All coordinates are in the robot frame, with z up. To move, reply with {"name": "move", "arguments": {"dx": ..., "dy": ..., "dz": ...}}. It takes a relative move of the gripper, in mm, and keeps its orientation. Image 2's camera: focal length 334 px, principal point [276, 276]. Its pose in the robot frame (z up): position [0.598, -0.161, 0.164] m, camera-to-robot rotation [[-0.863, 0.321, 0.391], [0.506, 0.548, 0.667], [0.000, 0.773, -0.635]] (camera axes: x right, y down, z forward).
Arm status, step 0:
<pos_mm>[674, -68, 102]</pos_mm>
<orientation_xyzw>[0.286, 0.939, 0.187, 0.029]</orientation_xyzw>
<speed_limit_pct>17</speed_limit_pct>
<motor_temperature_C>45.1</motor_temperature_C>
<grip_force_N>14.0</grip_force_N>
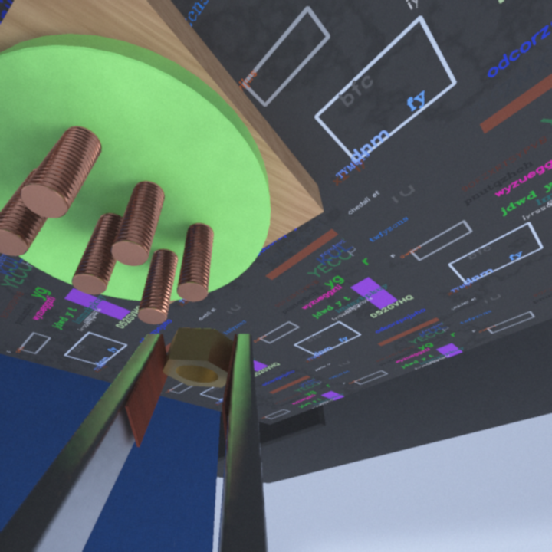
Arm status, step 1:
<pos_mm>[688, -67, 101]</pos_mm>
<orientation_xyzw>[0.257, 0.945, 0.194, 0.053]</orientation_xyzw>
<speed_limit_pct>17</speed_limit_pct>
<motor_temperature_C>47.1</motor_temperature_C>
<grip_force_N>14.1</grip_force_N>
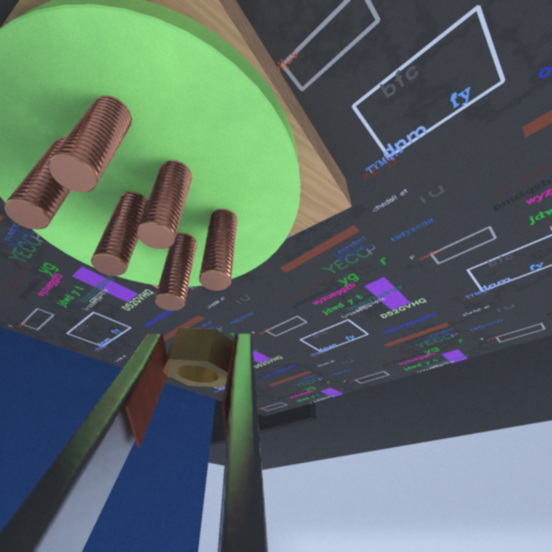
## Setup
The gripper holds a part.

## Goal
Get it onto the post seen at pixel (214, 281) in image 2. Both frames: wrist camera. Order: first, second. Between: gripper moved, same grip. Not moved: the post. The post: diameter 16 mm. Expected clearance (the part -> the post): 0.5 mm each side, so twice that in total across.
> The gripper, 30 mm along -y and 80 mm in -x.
{"name": "move", "arguments": {"dx": -80, "dy": -30, "dz": 0}}
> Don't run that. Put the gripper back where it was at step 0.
{"name": "move", "arguments": {"dx": -14, "dy": -1, "dz": 1}}
